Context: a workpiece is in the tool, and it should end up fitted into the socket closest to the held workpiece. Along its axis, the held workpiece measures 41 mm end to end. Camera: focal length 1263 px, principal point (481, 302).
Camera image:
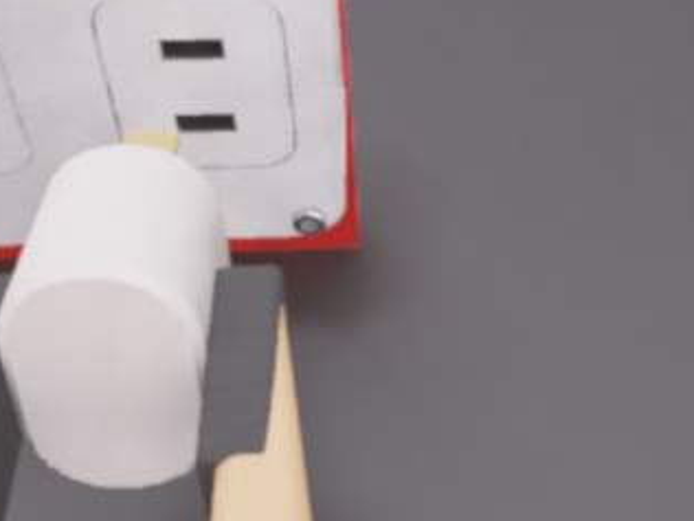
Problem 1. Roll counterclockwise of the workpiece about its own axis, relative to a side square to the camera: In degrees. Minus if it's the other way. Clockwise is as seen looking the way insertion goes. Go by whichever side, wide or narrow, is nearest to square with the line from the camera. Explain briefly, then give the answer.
Across its tip, its midline runs from (135, 180) to (186, 179)
Square to the camera, that would run from (135, 173) to (186, 186)
So it's rolled about 20° counterclockwise
Answer: 20
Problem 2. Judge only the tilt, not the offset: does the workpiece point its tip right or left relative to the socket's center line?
Right
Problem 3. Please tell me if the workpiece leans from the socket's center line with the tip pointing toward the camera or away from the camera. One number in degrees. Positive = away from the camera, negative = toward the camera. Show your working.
If it were straight, the workpiece would be seen about 45° from end-on
It's seen about 32° from end-on
Its back end leans 45 - 32 = 13° toward the camera, so its tip points away from the camera
Answer: 13
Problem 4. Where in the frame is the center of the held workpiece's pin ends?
(161, 180)
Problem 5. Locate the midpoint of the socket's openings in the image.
(199, 87)
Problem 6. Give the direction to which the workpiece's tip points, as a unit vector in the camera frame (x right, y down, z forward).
[-0.08, -0.59, 0.81]
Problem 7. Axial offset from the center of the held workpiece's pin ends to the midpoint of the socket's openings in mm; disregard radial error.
17.8 mm
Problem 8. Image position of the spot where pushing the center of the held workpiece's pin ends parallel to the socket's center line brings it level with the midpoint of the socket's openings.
(173, 86)
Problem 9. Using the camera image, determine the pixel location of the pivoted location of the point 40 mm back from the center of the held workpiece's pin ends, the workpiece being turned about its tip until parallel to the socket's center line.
(125, 448)
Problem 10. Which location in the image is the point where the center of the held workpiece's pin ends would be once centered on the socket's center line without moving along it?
(188, 180)
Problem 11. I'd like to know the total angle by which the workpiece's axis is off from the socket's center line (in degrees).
14°
